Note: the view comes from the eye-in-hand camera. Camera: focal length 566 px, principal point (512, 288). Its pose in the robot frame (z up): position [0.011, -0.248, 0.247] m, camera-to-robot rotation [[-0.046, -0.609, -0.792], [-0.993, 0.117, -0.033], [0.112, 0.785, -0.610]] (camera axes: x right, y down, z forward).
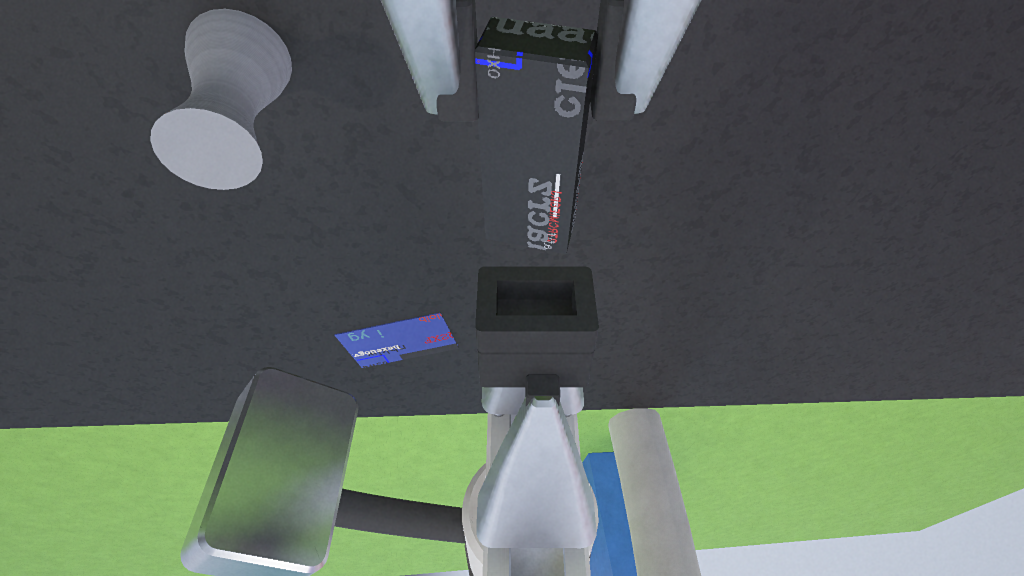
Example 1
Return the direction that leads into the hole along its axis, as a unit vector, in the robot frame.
[-1.00, 0.05, 0.07]
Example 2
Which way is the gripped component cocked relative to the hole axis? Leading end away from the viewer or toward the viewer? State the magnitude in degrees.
Away, 7 deg
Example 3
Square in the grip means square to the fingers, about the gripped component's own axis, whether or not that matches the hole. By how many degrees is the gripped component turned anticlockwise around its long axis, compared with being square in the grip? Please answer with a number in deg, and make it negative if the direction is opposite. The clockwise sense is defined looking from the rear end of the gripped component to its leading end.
-14
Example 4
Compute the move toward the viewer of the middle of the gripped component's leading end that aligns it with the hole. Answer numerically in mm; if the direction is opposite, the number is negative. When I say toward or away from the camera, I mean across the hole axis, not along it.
1.7
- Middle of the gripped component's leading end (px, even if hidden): (530, 231)
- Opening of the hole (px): (536, 297)
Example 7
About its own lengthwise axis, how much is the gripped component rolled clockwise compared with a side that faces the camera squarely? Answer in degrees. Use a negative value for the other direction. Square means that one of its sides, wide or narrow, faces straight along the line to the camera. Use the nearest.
11
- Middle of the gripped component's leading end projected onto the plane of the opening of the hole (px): (528, 291)
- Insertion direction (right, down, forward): [0.00, 0.67, 0.74]
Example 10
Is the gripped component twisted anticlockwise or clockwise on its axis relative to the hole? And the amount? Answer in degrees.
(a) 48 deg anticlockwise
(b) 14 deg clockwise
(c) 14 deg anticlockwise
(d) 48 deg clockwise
b
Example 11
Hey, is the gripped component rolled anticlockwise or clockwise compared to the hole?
Clockwise
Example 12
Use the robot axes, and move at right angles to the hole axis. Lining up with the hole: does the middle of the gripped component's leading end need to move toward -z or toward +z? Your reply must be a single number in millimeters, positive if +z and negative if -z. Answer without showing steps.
1.9
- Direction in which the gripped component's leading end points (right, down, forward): [0.00, 0.58, 0.82]
